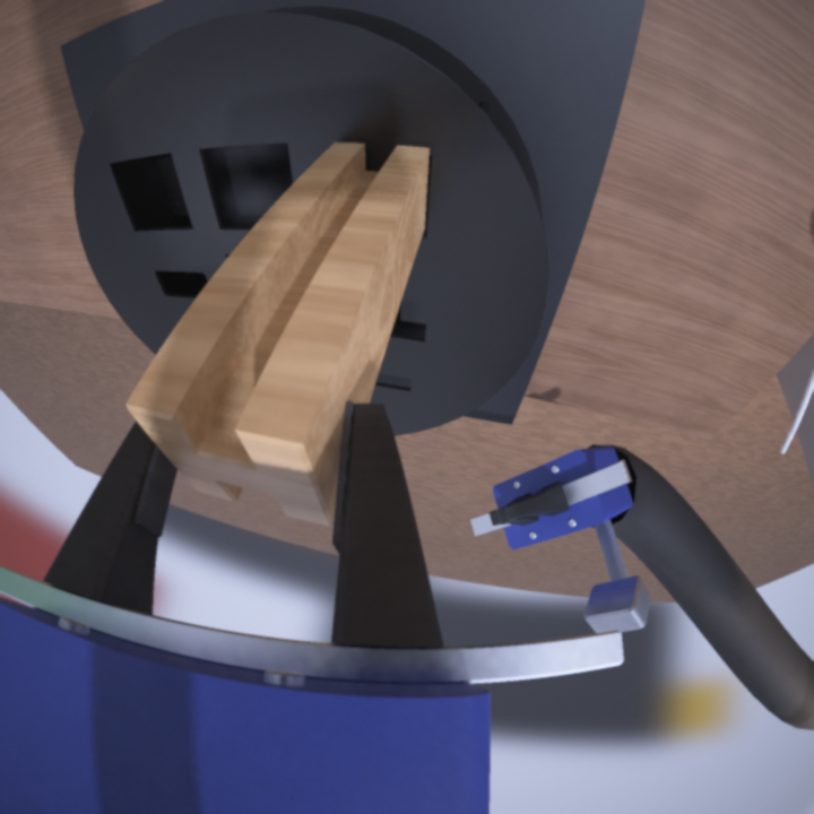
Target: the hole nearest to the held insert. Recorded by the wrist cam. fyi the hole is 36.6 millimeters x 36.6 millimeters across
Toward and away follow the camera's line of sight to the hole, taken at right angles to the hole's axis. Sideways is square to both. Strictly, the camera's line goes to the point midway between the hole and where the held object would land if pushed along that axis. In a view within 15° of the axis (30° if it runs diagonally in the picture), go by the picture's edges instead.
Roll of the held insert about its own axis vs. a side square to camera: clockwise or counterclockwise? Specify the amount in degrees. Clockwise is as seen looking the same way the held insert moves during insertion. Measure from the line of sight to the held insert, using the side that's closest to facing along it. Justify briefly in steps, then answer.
Across its tip, its midline runs from [339, 182] to [425, 189]
Square to the camera, that would run from [343, 165] to [419, 206]
So it's rolled about 28° counterclockwise
Answer: counterclockwise, 28 deg
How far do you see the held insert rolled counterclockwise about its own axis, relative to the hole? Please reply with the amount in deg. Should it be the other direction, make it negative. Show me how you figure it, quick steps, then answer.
Across its tip, its midline runs from [339, 182] to [425, 189]
Matched to the hole, that would run from [339, 182] to [425, 189]
So it's rolled about 0°
Answer: 0
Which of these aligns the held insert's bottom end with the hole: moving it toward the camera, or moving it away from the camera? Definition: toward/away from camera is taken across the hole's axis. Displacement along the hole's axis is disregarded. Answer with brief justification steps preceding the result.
Tip at [381, 185], hole at [381, 194]
Gap along the axis ≈ 2.1 mm
Pushed straight in, it lands at [382, 183]
Its miss has a component of 10.1 px toward the camera
Scale that way ≈ 2.16 px/mm
Offset = 10.1 / 2.16 = 4.7 mm
Answer: away
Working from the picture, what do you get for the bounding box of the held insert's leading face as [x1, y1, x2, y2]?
[337, 144, 427, 225]
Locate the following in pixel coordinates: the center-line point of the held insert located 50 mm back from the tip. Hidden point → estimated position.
[342, 252]
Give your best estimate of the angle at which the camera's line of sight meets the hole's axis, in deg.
29 deg
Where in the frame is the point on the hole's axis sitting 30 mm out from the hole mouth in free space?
[361, 230]
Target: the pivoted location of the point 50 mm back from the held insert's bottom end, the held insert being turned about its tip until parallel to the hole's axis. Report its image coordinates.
[342, 252]
